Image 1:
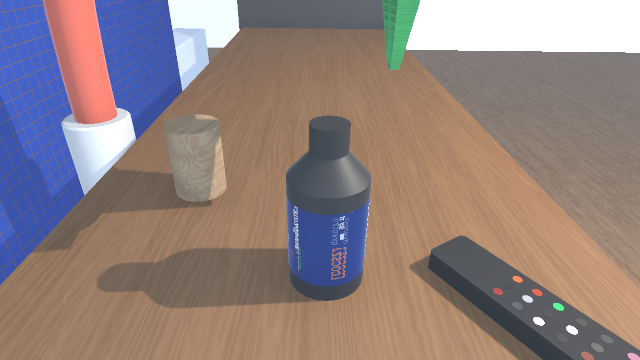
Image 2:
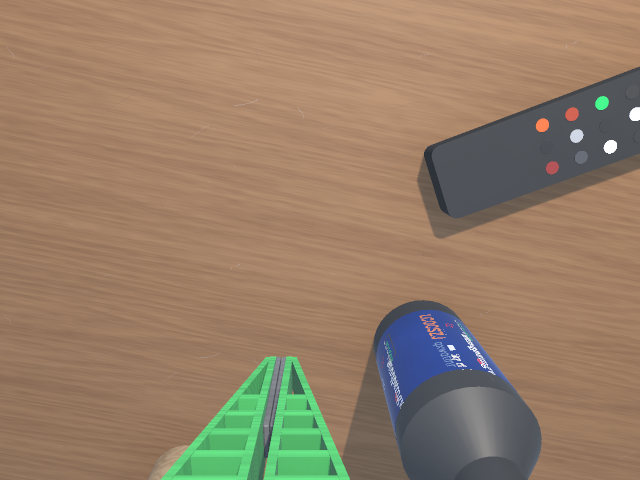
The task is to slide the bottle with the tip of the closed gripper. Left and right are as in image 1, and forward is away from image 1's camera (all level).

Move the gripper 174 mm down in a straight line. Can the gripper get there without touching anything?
No.
